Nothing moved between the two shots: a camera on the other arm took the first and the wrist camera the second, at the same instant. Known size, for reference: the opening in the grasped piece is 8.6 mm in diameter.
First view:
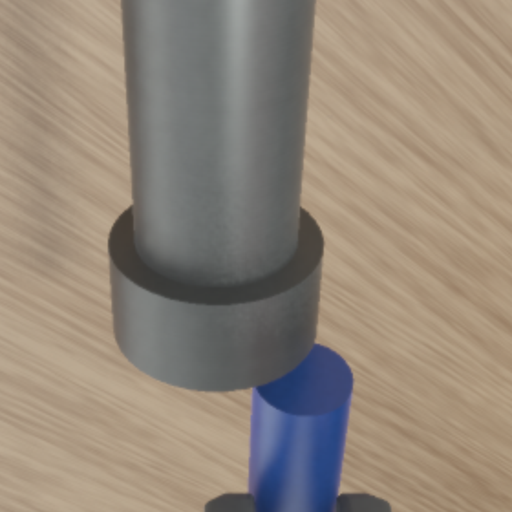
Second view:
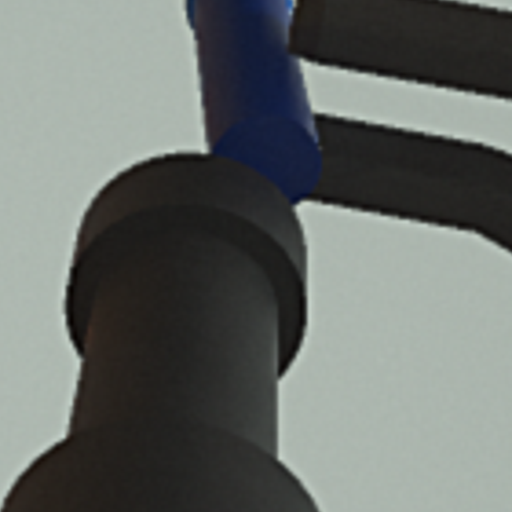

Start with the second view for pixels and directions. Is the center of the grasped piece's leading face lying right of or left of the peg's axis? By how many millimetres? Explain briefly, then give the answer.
Leading end at (190, 255), peg at (265, 166)
Gap along the axis ≈ 1.9 mm
Pushed straight on, it lands at (189, 243)
Its miss has a component of 84.1 px left
Scale that way ≈ 13.38 px/mm
Offset = 84.1 / 13.38 = 6.3 mm
So: 6.3 mm left
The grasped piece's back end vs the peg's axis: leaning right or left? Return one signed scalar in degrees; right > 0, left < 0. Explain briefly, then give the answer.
Leading end at (190, 255)
30 mm back along its center line: (168, 480)
If it were straight, that would be at (209, 487)
The difference has a component of 40.0 px left
At about 16.15 px/mm, that's 40.0 / 16.15 = 2.5 mm
Its back end leans asin(2.5 / 30) = 5° that way, so its leading end points right
So: -5
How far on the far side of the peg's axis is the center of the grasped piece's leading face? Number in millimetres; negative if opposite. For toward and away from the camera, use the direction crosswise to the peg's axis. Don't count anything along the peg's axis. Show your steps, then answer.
The second view: leading end at (190, 255), peg at (265, 166)
The first view: leading end at (215, 323), peg at (303, 377)
Let g be the gap along the axis, d the offset away from the second view's camera, and s the offset to the right in the second view
s ≈ -6.3 mm
In the second view it looks 5.7 mm out along the axis: 0.45 g + 0.89 d + 0.04 s = 5.7
In the first view it looks 3.7 mm out along the axis: 0.68 g - 0.31 d - 0.66 s = 3.7
Solving: g = 1.9 mm, d = 5.7 mm
So: 5.7
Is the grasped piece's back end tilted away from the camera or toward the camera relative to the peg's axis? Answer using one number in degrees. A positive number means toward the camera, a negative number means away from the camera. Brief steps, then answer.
If it were straight, the grasped piece would be seen about 29° from end-on
It's seen about 28° from end-on
Its back end leans 29 - 28 = 1° toward the camera, so its leading end points away from the camera
So: 1
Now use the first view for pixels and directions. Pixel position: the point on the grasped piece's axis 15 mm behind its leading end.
(216, 171)
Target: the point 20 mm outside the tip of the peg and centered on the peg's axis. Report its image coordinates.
(320, 182)
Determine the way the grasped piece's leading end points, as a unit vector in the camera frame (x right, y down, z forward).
[-0.01, 0.85, 0.53]
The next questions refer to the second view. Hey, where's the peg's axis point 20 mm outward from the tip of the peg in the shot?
(287, 300)
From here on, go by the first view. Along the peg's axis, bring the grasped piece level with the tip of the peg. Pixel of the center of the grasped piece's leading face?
(215, 339)
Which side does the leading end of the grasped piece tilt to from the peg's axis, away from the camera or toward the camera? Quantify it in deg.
5° toward
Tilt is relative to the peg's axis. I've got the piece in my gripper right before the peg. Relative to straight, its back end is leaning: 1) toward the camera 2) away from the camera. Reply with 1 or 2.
2
